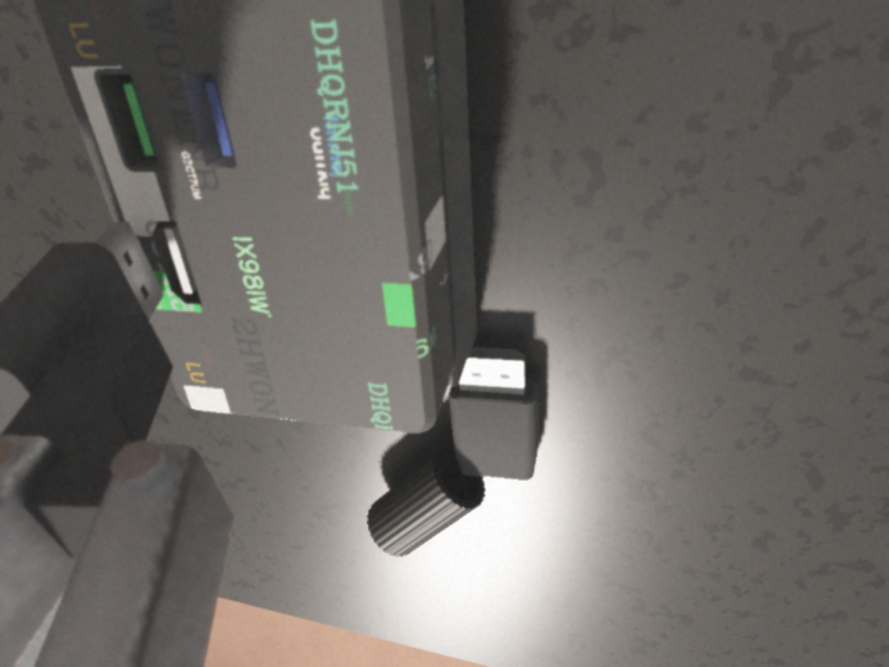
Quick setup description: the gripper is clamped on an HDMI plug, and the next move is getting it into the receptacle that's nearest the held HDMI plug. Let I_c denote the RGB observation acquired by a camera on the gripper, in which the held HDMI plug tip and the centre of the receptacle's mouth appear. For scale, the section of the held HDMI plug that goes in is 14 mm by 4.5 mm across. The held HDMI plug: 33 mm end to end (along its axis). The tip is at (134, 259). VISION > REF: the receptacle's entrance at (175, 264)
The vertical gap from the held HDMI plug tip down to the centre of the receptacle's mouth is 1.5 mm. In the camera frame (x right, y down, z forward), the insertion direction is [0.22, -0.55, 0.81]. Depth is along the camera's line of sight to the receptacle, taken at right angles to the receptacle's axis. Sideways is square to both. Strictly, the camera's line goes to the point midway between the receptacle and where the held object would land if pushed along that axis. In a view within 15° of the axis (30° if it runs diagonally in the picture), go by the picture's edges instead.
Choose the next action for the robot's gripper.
Tilt the HDMI plug's tail end 12° toward the top of the picture, pivoting on its tip. Move the HDMI plug 4 mm toward the bottom of the picture and 4 mm nearer to the camera. Then guide it straight in.
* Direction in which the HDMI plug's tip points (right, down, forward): [0.08, -0.68, 0.73]
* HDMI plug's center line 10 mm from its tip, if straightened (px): (92, 290)
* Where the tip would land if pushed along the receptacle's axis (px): (140, 255)
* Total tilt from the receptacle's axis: 12°
